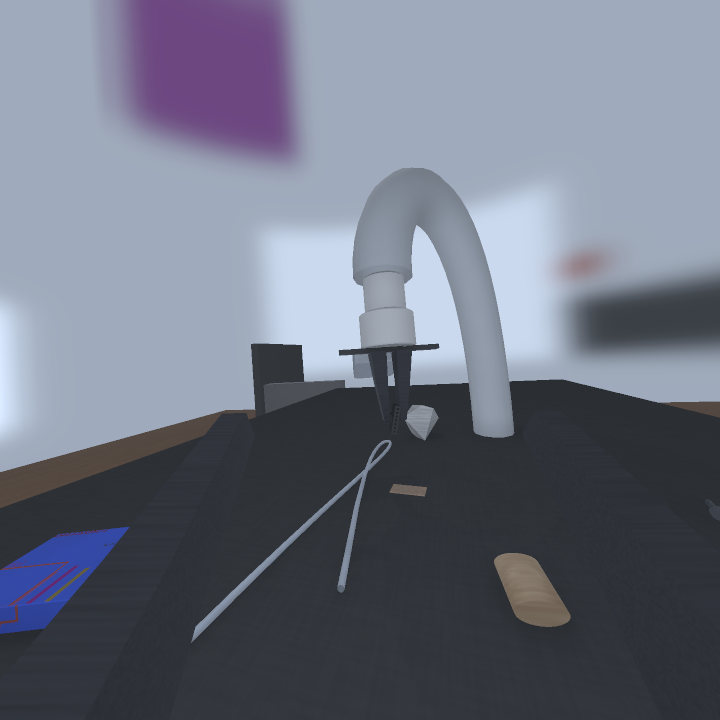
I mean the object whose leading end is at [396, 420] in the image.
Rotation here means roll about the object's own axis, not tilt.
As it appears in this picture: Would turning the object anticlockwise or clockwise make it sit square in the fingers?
Anticlockwise
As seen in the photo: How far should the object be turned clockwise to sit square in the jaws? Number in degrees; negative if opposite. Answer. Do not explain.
-13.8
